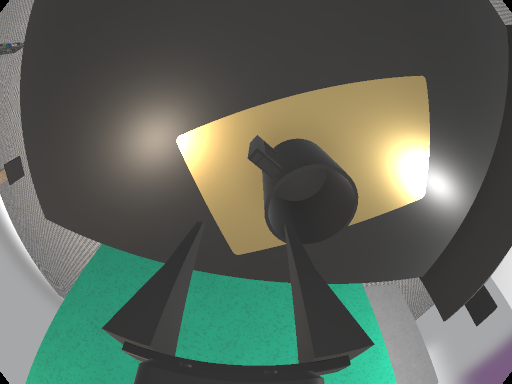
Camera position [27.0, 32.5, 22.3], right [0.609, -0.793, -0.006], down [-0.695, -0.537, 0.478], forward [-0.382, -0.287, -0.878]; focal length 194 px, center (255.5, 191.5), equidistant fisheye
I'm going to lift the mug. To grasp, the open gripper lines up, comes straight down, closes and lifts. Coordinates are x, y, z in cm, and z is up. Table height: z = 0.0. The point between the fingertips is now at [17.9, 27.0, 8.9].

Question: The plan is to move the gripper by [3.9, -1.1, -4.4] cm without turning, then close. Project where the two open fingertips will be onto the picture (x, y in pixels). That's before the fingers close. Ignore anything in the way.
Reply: [242, 178] and [312, 179]

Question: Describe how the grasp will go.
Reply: It's held firmly, and lifts cleanly.
